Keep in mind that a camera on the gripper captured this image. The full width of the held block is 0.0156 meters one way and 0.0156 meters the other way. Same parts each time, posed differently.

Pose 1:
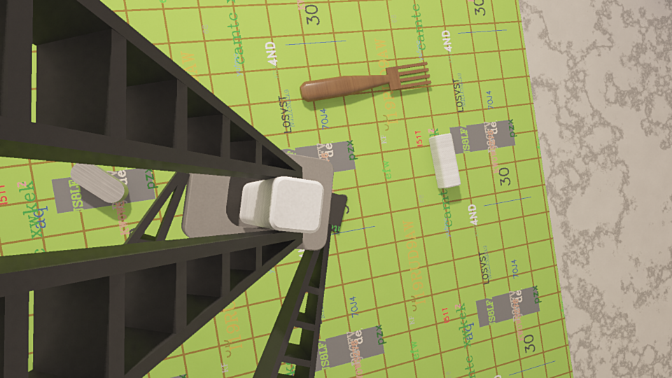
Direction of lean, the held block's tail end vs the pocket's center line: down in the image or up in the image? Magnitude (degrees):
0°
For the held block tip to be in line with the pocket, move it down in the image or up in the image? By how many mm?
Up, 3 mm
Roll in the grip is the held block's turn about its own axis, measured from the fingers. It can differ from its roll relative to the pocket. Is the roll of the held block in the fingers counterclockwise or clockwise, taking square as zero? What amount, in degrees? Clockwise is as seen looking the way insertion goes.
Clockwise, 7°
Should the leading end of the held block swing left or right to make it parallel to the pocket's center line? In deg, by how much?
0°
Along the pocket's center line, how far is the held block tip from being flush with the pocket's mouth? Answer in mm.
Hard to tell from nearly end-on: probably 0 to 13 mm. A look from the side would settle it.

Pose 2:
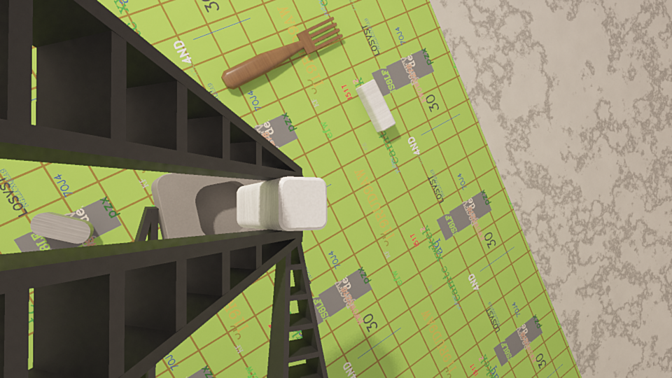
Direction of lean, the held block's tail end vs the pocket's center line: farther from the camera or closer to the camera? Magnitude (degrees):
Closer, 1°
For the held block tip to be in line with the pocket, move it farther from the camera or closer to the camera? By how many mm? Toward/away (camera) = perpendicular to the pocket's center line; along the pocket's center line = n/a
Closer, 4 mm
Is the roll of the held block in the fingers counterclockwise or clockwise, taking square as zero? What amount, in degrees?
0°
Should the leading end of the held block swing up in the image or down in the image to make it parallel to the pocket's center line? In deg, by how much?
0°
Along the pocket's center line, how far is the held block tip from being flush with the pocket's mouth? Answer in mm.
Hard to tell from nearly end-on: probably 21 to 41 mm. A look from the side would settle it.

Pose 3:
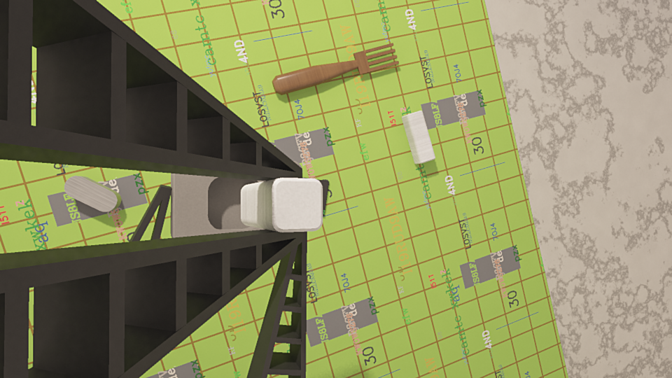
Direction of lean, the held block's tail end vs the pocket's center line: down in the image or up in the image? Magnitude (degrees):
Up, 1°
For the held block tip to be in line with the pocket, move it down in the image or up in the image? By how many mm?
0 mm
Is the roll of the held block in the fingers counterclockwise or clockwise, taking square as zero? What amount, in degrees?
0°
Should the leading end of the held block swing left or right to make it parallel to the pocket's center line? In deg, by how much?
0°
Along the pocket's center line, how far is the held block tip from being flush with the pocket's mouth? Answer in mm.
Hard to tell from nearly end-on: probably 17 to 37 mm. A look from the side would settle it.
